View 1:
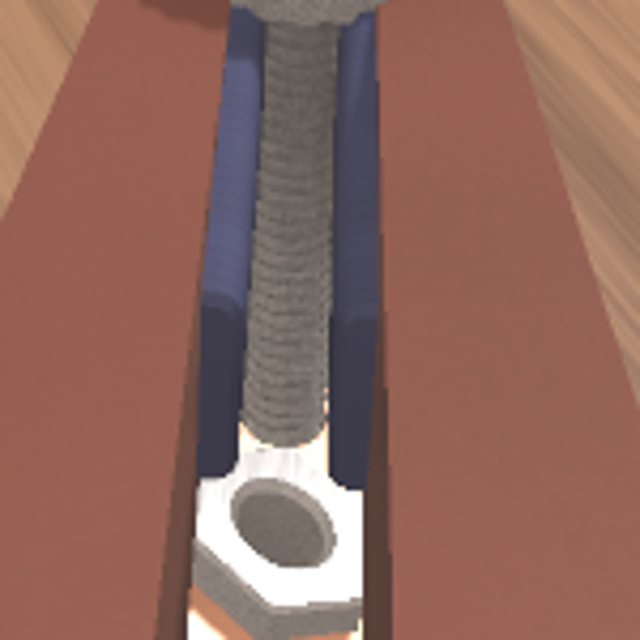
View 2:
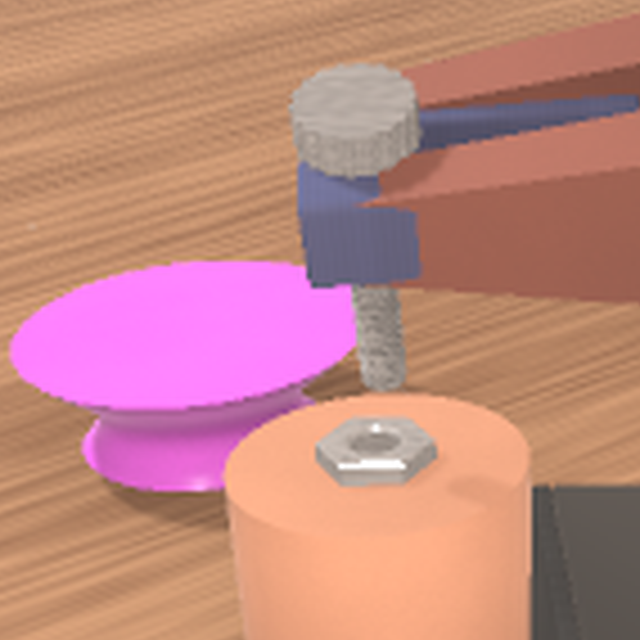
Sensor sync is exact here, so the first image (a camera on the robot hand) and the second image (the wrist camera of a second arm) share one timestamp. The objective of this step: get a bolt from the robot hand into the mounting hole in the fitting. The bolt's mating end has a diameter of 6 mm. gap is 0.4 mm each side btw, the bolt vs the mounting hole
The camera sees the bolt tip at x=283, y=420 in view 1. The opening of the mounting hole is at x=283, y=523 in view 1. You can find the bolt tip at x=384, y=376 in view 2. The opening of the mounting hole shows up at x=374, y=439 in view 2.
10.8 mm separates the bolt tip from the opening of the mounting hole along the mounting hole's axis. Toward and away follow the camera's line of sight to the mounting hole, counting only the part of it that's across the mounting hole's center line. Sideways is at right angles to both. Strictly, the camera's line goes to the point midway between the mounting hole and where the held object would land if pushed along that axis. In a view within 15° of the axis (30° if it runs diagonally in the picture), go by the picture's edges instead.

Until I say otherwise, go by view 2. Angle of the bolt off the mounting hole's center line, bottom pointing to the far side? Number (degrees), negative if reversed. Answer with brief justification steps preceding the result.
If it were straight, the bolt would be seen about 65° from end-on
It's seen about 47° from end-on
Its rear end leans 65 - 47 = 18° to the near side, so its bottom points to the far side
Final answer: 18

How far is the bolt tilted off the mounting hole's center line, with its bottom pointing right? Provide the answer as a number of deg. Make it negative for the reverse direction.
1

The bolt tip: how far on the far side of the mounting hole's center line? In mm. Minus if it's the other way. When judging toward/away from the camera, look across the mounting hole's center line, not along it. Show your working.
View 2: bottom at x=384, y=376, mounting hole at x=374, y=439
View 1: bottom at x=283, y=420, mounting hole at x=283, y=523
Let g be the gap along the axis, d the offset away from view 2's camera, and s the offset to the right in view 2
s ≈ 2.0 mm
In view 2 it looks 7.9 mm out along the axis: 0.89 g + 0.45 d = 7.9
In view 1 it looks -3.0 mm across the axis (right is positive): 0.94 d + 0.33 s = -3.0
Solving: g = 10.8 mm, d = -3.9 mm
Final answer: -3.9
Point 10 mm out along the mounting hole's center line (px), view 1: x=332, y=424
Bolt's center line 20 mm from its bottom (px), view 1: x=294, y=180
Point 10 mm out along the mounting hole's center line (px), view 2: x=368, y=370
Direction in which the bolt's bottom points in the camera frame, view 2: [0.07, 0.64, 0.77]
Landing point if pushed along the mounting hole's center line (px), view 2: x=390, y=451
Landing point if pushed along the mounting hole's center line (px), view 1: x=231, y=529

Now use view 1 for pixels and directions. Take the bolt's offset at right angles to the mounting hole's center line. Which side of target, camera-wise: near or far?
Near.

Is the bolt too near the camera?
Yes
